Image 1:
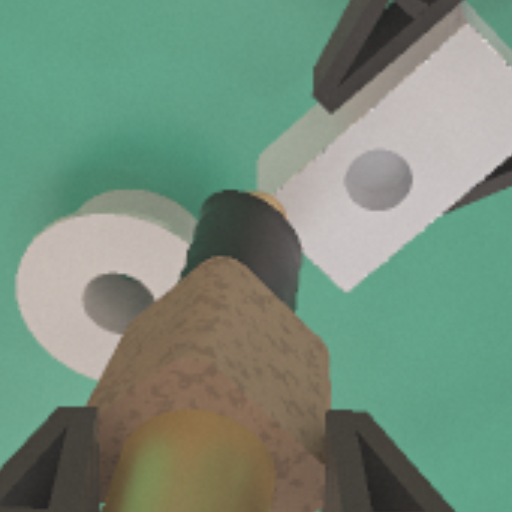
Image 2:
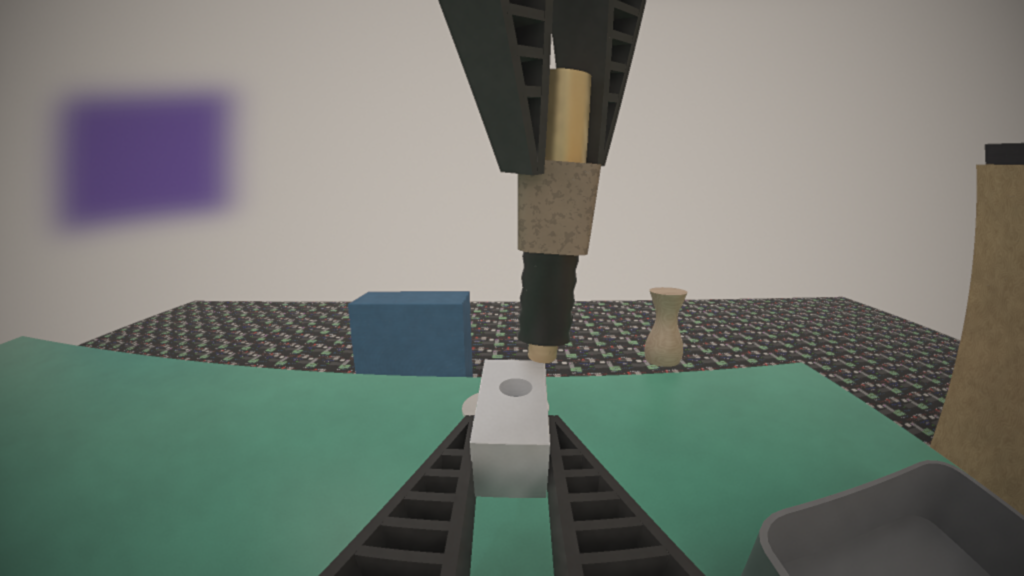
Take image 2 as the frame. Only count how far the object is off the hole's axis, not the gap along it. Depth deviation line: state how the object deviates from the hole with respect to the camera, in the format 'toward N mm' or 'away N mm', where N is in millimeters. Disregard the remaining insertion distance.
away 16.3 mm
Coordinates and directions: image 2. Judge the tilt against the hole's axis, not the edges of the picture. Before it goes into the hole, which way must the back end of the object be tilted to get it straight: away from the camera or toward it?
The back end must be tilted 3.2° toward the camera.
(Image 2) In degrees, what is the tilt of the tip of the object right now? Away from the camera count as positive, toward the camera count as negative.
-3.2°
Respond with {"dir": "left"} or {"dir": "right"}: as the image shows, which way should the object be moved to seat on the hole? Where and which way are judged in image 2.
{"dir": "left"}
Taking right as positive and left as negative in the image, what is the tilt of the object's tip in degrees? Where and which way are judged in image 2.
-3.1°
